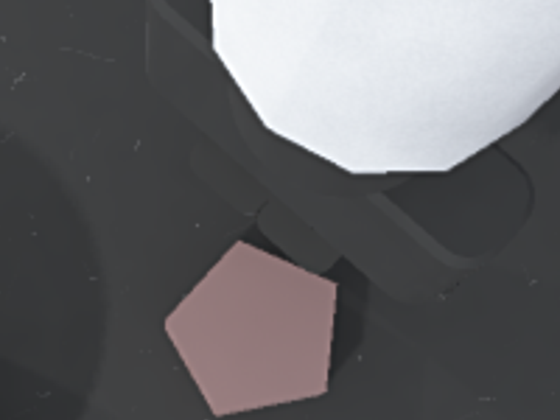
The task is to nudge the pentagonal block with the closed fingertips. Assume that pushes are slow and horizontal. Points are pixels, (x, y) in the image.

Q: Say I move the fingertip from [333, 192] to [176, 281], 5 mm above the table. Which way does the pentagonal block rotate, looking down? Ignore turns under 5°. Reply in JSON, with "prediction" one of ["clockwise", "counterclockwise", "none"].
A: {"prediction": "counterclockwise"}
